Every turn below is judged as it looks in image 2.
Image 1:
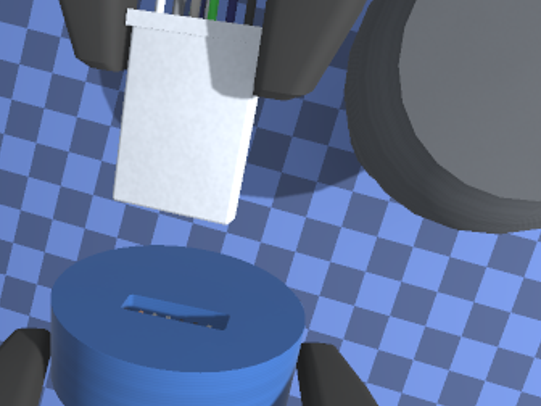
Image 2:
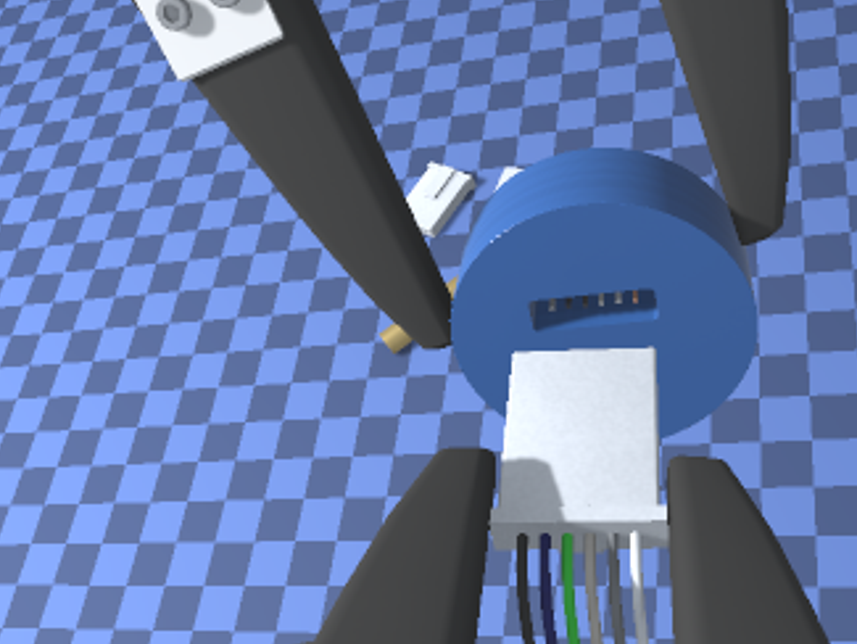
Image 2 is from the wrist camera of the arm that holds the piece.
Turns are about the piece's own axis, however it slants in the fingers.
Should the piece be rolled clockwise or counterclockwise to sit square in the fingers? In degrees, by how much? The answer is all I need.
Clockwise, 6°

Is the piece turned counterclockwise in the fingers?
Yes
